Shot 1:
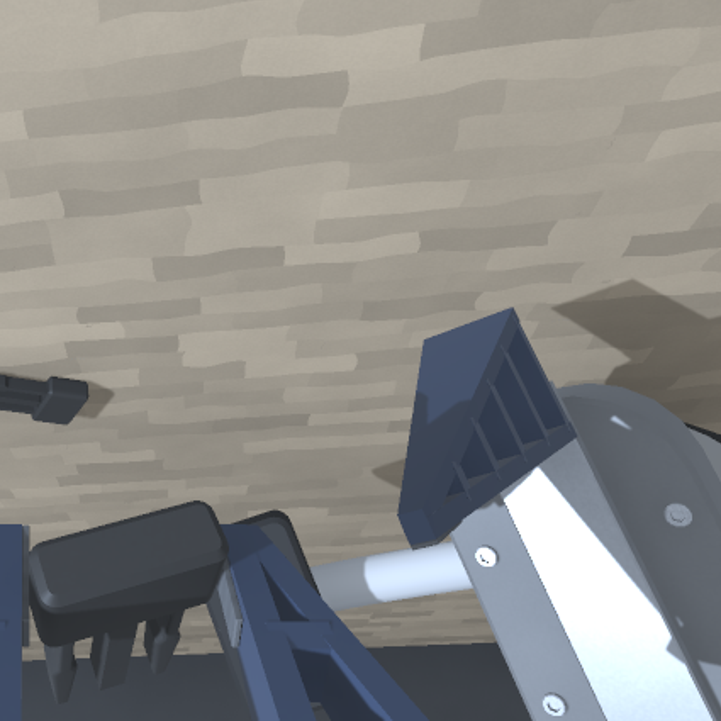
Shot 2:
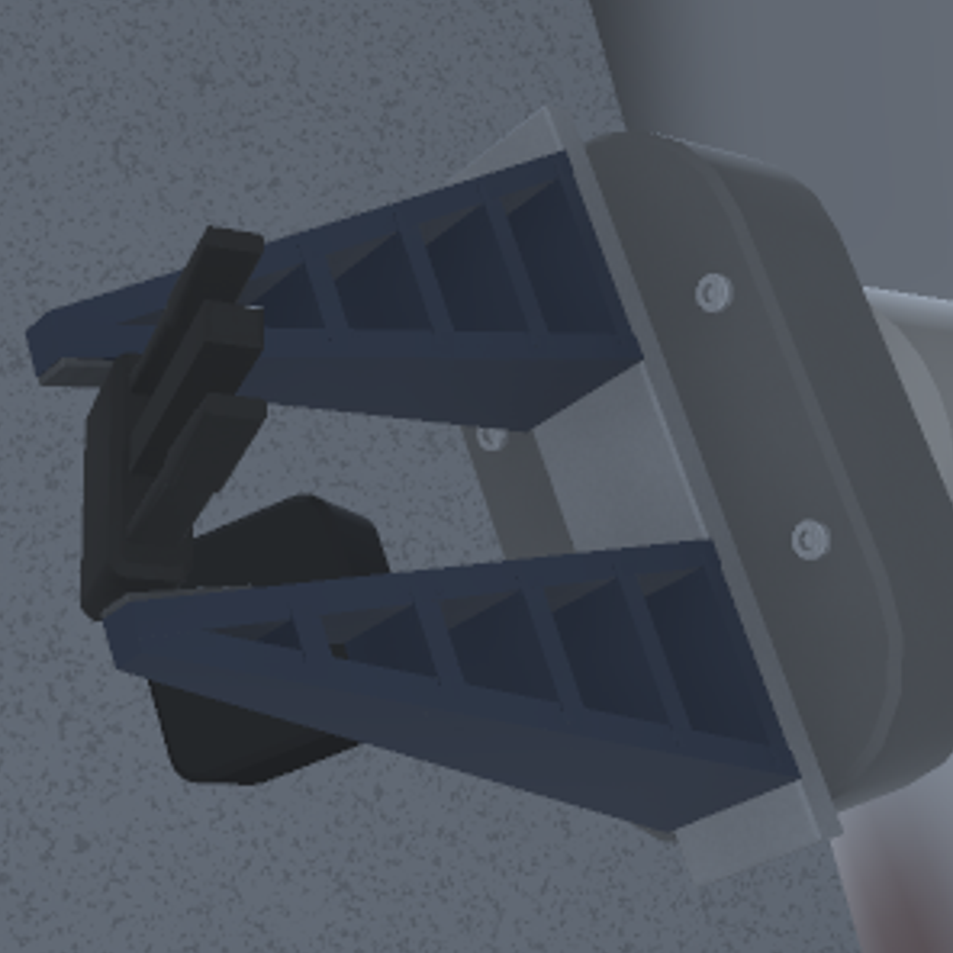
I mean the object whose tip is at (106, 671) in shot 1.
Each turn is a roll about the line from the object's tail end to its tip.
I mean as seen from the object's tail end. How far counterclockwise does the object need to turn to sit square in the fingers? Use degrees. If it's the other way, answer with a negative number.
-15.7
